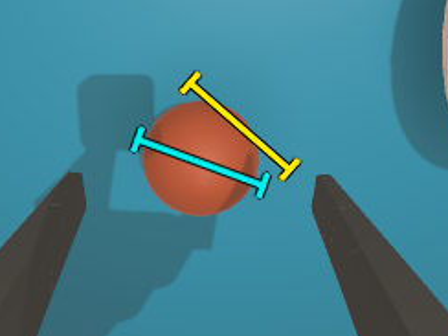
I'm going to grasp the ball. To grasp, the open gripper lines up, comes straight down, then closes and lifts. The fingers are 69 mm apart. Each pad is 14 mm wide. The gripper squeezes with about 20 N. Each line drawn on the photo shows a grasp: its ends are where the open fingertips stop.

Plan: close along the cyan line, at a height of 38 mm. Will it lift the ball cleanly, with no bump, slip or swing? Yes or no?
Yes
